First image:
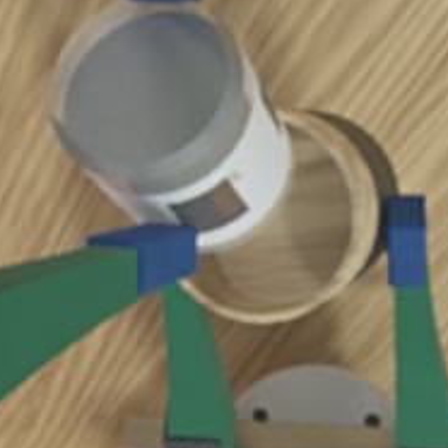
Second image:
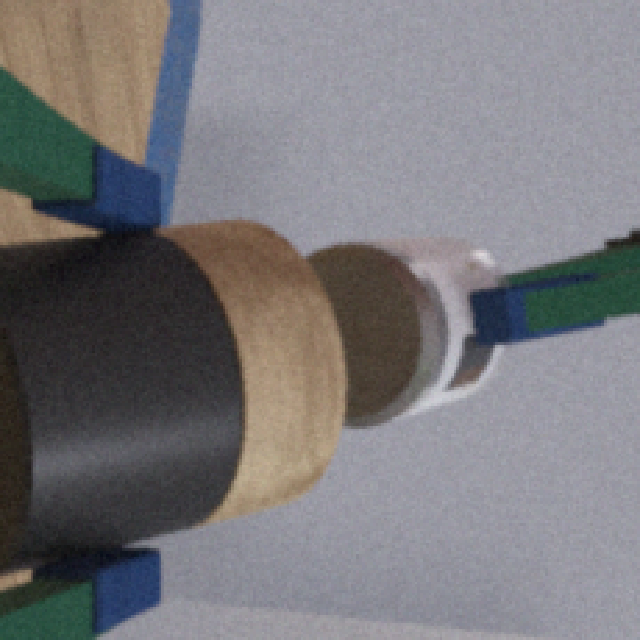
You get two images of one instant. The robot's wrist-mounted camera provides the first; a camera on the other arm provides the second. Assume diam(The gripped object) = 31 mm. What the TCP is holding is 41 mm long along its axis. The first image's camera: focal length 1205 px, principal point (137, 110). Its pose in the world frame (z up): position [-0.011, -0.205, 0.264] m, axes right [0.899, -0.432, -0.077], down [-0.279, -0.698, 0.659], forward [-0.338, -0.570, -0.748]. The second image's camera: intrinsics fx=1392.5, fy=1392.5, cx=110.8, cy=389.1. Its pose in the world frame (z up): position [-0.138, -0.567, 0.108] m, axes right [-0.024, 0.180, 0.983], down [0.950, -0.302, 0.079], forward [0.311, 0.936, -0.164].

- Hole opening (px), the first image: (254, 215)
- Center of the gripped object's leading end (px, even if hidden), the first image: (210, 172)
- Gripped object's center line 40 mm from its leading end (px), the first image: (142, 82)
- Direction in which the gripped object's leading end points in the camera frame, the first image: [0.31, 0.38, 0.87]
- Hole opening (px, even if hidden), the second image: (248, 363)
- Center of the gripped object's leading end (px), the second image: (345, 337)
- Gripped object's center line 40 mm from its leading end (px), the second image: (438, 318)
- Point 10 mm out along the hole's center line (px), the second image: (299, 354)
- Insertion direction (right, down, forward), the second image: [-0.83, 0.15, -0.53]
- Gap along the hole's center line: 28 mm
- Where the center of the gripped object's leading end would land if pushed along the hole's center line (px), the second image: (208, 361)
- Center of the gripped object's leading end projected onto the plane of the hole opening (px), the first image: (252, 166)
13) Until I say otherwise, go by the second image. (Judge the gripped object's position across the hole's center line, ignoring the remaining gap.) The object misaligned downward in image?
No
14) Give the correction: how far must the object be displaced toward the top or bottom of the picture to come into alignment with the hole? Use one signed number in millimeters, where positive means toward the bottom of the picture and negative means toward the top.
+1 mm
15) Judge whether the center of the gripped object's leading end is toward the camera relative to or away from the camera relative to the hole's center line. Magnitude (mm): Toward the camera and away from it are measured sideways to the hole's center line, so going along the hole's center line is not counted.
Away, 10 mm
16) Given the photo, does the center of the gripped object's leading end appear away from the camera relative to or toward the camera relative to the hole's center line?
Away
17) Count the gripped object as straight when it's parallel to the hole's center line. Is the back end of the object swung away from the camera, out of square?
Yes
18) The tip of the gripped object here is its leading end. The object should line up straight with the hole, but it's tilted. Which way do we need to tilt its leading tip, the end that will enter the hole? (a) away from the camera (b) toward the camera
a
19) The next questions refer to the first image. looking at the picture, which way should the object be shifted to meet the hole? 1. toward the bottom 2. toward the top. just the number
1
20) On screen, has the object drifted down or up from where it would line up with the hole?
Up
